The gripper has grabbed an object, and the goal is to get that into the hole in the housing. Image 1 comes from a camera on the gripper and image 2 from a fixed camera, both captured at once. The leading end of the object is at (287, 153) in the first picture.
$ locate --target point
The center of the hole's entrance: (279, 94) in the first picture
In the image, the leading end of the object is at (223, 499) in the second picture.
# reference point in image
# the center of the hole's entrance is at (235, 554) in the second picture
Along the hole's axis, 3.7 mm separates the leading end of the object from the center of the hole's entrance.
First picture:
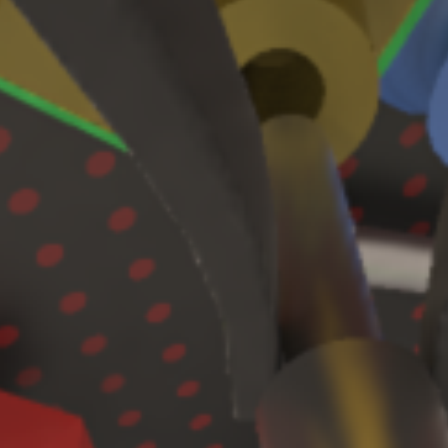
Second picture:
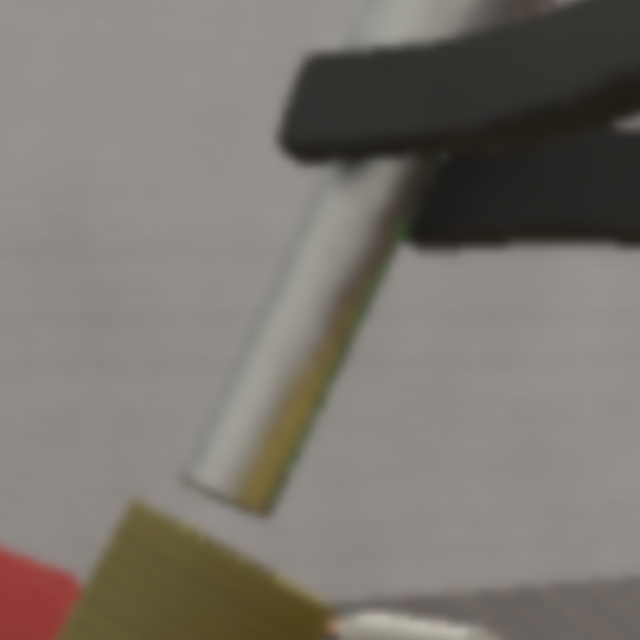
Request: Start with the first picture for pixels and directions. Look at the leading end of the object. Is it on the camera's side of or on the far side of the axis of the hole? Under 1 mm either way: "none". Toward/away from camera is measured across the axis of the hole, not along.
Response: far side

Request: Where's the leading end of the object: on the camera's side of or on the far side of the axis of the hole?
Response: far side

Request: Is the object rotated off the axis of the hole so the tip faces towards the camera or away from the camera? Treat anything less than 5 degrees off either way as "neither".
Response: neither

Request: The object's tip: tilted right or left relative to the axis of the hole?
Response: left

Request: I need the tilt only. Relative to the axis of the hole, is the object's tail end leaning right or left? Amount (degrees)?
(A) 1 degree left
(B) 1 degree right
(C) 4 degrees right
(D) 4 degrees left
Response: C
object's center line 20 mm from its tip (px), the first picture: (315, 272)
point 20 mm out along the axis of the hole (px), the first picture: (292, 209)
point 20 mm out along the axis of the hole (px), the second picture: (342, 355)
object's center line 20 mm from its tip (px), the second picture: (319, 297)
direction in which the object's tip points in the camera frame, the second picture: [-0.43, 0.90, 0.03]
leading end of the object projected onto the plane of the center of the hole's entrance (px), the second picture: (203, 535)
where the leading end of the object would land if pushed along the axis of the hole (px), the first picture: (284, 133)
